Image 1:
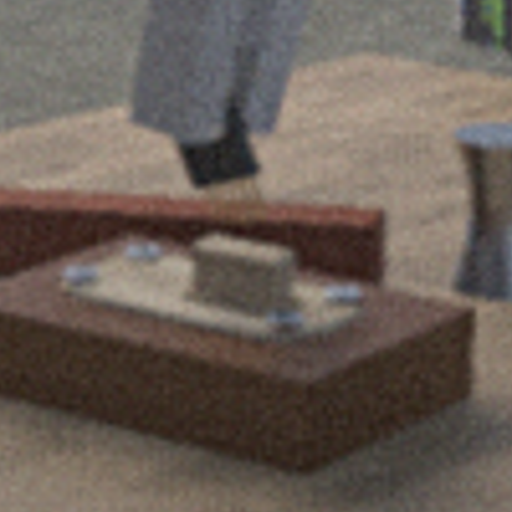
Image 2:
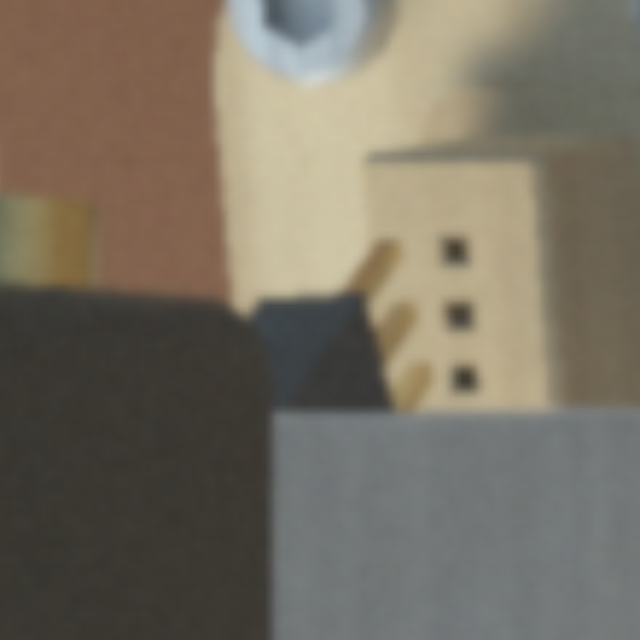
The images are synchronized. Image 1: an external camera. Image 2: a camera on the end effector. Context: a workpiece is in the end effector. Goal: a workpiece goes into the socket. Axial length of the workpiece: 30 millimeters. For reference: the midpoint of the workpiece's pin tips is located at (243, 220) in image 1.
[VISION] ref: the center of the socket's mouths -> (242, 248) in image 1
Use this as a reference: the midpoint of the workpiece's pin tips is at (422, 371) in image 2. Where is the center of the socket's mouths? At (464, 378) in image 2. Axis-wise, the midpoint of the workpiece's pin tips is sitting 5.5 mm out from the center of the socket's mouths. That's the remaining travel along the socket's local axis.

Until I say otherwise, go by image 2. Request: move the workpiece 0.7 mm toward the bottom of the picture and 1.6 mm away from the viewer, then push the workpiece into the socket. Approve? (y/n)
No. Swing the workpiece's tail end 20° toward the top of the picture and 6° away from the viewer, pivoting on its leading end. Then make that move, and guide it straight in.
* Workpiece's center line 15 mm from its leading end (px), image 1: (212, 143)
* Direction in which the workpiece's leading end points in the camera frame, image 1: [0.36, 0.91, 0.21]
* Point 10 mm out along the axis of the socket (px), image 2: (326, 422)
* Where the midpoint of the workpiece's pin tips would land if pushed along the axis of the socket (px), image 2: (493, 349)
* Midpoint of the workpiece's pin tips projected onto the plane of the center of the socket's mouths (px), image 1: (243, 250)
